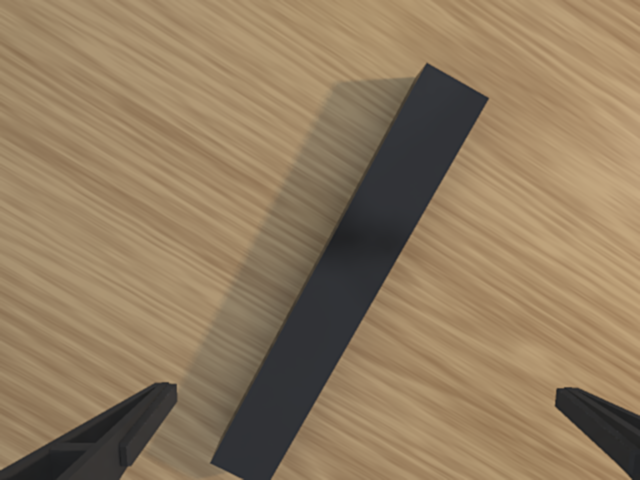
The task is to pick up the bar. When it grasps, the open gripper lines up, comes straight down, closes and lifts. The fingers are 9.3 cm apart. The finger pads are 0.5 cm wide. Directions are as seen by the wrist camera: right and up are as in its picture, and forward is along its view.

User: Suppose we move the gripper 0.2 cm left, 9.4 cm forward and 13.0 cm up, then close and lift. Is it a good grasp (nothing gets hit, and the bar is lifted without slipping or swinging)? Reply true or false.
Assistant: false
